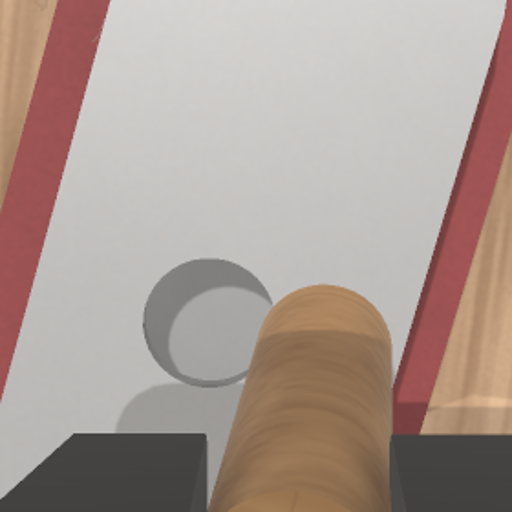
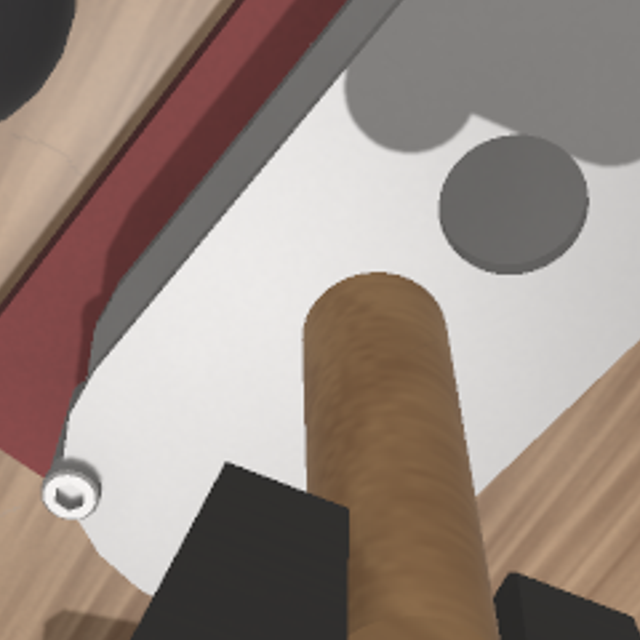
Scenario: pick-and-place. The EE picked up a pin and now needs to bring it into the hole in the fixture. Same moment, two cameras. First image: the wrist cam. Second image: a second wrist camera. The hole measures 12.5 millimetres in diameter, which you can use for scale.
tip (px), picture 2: (374, 338)
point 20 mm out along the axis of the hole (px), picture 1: (194, 394)
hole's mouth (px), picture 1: (209, 323)
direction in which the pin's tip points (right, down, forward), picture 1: [0.04, -0.11, 0.99]
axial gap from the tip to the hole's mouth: 23.5 mm
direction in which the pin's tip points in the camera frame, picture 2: [0.01, -0.60, 0.80]
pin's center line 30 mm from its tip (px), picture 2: (398, 580)
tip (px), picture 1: (324, 350)
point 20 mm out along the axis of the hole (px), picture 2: (529, 314)
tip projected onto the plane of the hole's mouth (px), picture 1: (320, 273)

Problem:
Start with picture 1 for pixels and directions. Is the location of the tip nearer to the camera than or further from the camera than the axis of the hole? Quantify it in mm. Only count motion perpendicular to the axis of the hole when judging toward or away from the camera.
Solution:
nearer, 5.6 mm

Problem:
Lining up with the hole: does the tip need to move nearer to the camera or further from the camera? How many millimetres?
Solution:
further, 5.6 mm
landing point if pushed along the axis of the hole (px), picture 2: (376, 208)
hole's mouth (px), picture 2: (513, 206)

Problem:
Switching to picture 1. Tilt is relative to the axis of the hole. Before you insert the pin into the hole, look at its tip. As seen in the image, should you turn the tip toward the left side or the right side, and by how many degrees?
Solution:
The left side, 3 degrees
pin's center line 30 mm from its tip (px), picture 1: (302, 507)
